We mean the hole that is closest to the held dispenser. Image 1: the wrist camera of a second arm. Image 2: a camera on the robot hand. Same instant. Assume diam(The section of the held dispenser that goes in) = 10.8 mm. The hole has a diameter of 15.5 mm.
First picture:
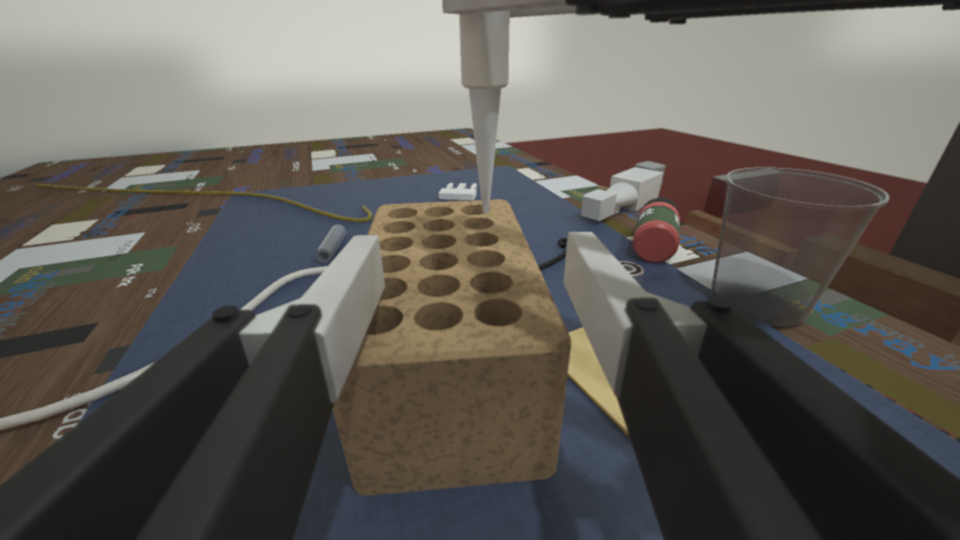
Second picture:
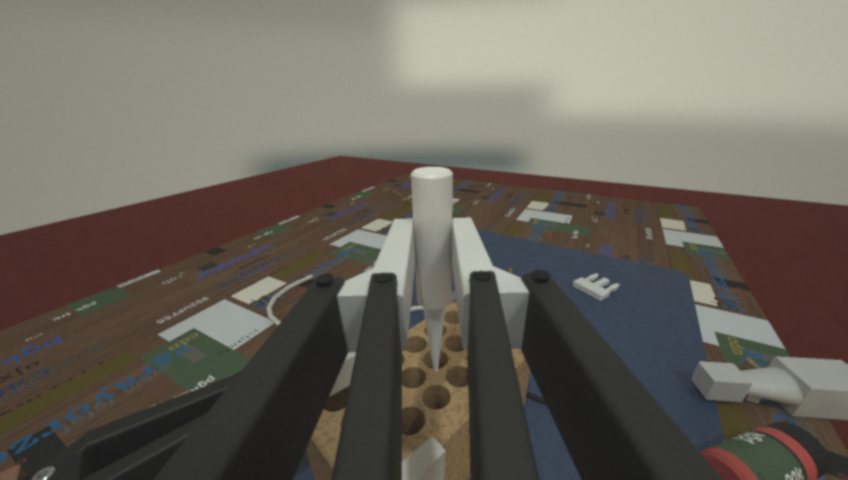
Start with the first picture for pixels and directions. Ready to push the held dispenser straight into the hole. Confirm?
Yes. It's lined up and straight, so push it straight in.
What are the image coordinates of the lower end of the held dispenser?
[485, 211]
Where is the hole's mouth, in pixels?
[486, 258]
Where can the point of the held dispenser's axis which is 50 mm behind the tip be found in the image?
[484, 62]
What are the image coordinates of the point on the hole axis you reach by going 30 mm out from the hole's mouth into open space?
[485, 185]
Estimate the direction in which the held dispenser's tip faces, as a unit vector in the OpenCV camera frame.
[0.01, 0.88, 0.48]
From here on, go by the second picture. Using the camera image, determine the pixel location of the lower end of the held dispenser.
[435, 370]
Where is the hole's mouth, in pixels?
[436, 396]
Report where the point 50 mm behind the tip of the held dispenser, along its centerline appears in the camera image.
[434, 287]
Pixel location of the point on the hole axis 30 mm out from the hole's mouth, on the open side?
[435, 354]
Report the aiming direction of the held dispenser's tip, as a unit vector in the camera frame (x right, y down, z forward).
[0.01, 0.90, 0.44]
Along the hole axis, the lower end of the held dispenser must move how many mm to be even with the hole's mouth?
19.7 mm
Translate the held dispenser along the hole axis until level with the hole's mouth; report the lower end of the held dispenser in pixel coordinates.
[436, 396]
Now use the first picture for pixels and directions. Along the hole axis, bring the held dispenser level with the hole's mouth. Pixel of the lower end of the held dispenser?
[486, 258]
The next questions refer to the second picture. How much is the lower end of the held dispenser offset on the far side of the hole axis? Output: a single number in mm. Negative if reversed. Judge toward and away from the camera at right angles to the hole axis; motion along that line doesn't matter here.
-0.1
